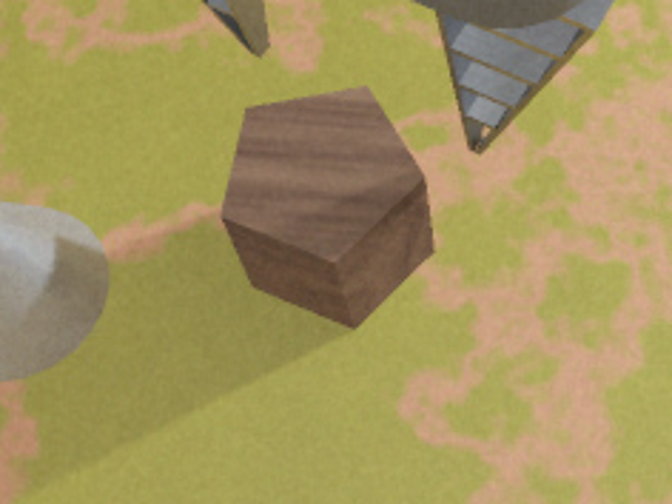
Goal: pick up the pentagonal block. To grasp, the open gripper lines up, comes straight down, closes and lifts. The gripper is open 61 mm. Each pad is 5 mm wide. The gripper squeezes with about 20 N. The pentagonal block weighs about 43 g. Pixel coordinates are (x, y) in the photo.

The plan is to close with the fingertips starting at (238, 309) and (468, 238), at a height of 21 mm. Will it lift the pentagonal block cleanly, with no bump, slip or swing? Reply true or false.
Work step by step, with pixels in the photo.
Way in: clear.
The fingers overlap it by 21 mm from their tips.
They meet a corner or a slope.
That's too steep for friction to hold.
Answer: false
